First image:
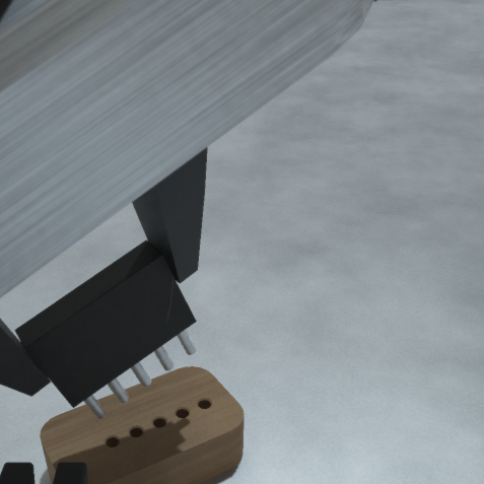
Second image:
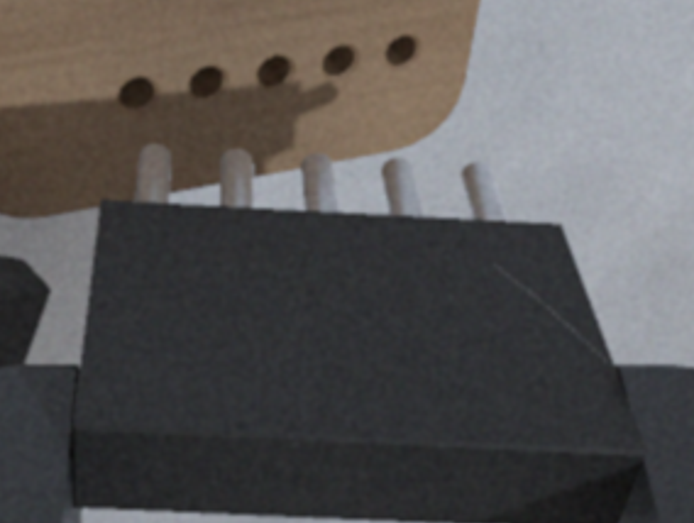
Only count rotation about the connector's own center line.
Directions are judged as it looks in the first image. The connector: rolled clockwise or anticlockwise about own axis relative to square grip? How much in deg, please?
clockwise, 3.8°
